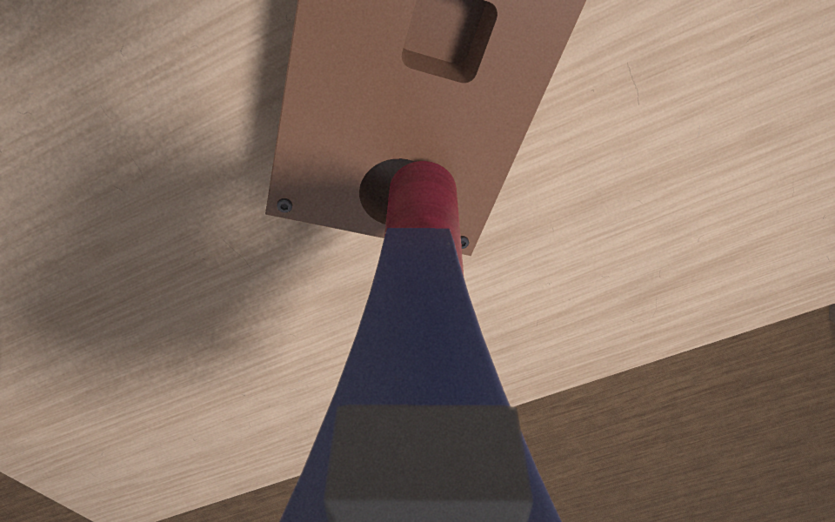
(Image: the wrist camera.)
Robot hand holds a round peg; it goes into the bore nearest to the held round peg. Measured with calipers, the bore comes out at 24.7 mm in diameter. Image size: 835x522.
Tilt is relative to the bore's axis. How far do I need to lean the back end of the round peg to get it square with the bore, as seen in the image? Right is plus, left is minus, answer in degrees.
5°
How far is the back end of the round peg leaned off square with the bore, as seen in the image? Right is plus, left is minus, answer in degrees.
-5°
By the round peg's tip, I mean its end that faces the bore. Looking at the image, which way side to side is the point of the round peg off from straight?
Right
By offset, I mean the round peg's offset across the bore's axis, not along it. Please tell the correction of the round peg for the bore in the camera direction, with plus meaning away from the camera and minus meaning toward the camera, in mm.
+1 mm
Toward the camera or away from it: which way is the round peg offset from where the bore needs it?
Toward
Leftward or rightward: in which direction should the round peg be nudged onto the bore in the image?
Leftward
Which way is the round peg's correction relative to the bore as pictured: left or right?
Left
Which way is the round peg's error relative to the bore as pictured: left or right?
Right
